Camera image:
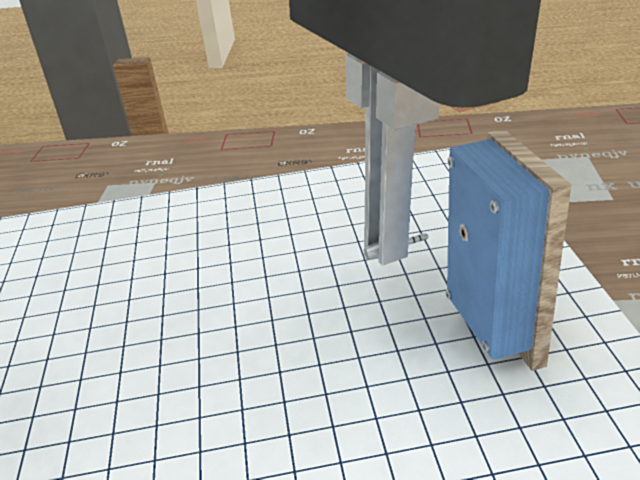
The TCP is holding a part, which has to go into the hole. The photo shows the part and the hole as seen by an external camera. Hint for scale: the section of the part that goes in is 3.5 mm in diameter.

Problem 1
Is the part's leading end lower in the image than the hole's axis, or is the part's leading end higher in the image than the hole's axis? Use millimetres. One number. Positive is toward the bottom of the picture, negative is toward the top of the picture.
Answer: -2.9
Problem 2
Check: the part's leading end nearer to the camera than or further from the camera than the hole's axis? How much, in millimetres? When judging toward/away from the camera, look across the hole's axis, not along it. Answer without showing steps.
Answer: nearer, 0.6 mm
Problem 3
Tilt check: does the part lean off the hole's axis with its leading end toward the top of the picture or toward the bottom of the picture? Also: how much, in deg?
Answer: up, 3°
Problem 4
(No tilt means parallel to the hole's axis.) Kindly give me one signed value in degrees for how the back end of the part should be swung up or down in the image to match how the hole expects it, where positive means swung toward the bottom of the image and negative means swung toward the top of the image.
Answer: -3°
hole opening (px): [463, 232]
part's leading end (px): [427, 235]
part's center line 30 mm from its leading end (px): [373, 251]
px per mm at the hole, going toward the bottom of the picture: 1.9
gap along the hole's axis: 19.4 mm
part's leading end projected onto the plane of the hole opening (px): [462, 227]
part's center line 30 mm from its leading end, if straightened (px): [372, 249]
